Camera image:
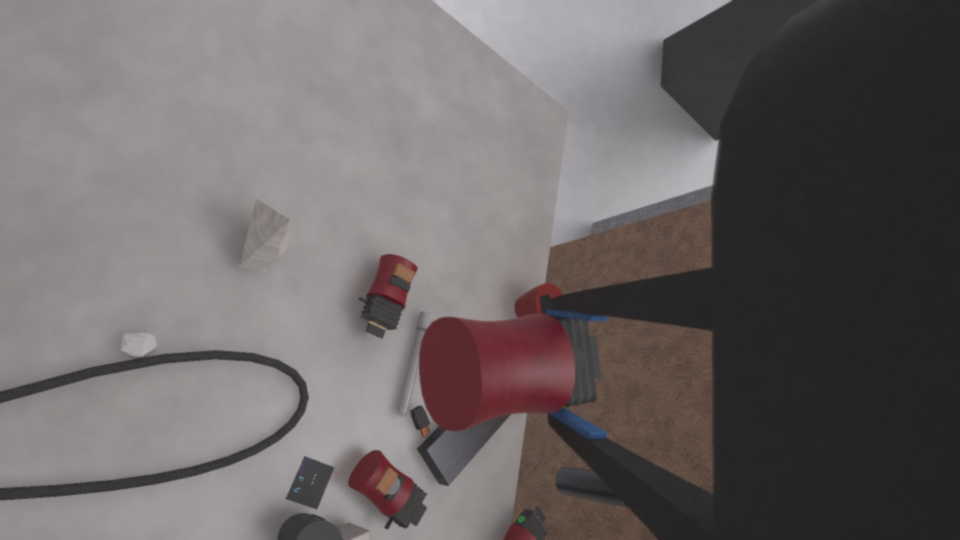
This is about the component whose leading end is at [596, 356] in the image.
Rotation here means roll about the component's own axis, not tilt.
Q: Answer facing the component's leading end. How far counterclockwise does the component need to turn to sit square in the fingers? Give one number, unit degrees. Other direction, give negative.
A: 9
